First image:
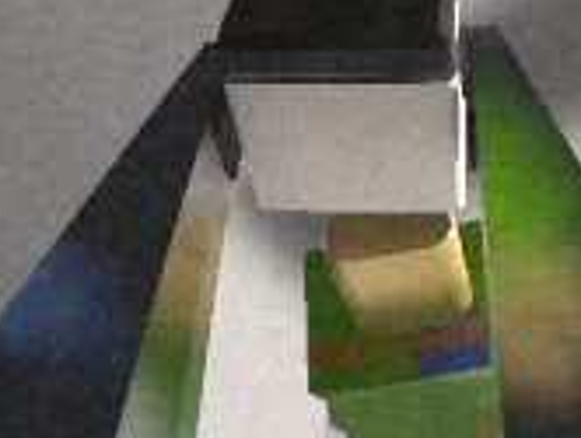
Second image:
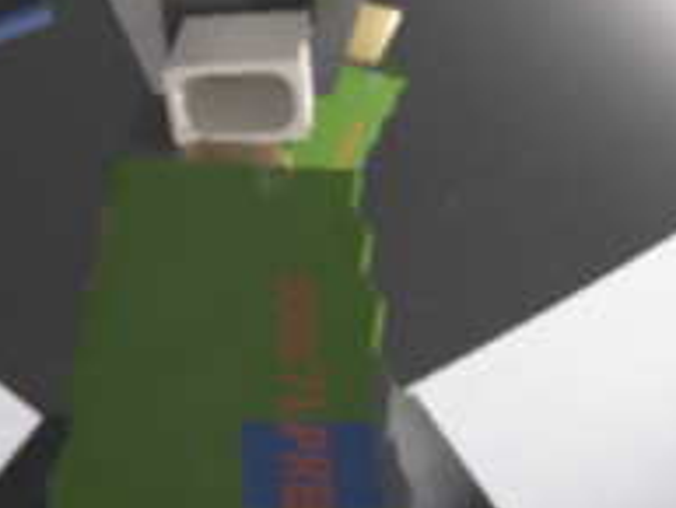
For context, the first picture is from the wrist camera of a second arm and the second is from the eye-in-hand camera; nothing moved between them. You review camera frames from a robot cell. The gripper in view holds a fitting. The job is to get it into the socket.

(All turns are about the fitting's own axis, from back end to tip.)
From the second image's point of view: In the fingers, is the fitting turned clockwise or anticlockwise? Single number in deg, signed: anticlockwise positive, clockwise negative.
-9.5

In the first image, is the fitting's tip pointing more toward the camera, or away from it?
toward

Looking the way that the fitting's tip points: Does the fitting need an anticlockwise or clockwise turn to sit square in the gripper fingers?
anticlockwise

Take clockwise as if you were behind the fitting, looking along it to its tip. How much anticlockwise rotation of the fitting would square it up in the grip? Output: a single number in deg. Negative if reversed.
9.5
